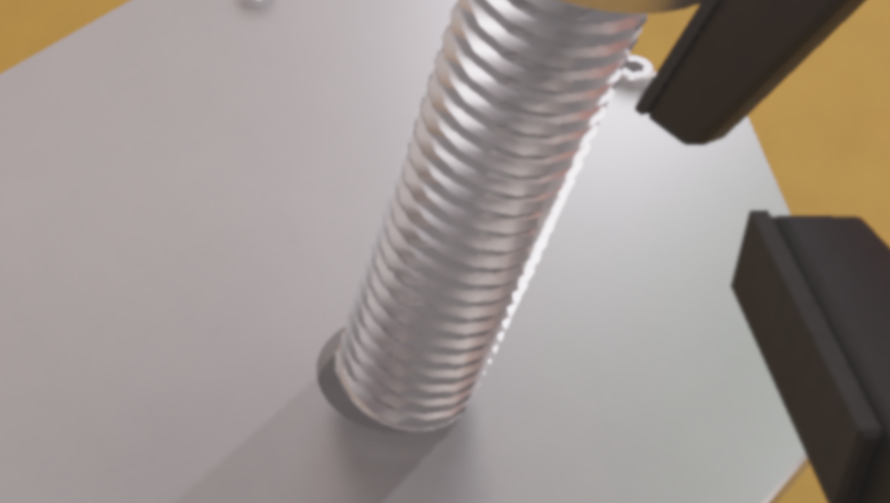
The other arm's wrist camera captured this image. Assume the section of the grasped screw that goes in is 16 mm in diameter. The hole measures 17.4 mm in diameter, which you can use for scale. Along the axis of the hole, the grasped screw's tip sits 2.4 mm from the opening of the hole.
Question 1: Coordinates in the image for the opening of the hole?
[393, 372]
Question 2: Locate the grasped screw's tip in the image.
[404, 374]
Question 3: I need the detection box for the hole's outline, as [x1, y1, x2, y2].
[316, 316, 470, 432]
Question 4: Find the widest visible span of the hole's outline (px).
155 px
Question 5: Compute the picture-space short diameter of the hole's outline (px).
115 px
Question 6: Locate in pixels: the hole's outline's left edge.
[316, 363]
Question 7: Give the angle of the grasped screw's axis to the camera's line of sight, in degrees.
39°
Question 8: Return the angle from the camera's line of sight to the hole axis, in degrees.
42°
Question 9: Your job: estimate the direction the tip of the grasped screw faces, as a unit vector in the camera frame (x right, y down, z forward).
[-0.15, 0.68, 0.72]
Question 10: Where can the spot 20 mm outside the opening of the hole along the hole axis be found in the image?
[404, 243]
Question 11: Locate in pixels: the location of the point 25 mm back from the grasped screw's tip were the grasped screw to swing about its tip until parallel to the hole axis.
[420, 207]
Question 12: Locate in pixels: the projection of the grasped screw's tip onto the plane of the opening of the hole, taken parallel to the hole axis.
[403, 388]
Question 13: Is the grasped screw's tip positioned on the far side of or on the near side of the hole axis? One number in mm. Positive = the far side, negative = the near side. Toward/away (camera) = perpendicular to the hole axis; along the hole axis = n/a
-2.3
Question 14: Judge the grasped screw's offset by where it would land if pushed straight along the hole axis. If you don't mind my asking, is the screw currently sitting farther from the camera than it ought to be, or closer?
closer
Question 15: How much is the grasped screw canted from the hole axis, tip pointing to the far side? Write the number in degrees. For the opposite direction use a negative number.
+3
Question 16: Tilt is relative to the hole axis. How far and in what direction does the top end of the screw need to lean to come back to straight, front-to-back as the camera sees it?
3° away from the camera
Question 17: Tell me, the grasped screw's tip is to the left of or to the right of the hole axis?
Right
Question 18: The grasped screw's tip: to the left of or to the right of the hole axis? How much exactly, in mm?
Right, 1.2 mm
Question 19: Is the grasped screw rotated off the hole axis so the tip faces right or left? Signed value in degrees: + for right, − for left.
-10
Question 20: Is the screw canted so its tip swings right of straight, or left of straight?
Left
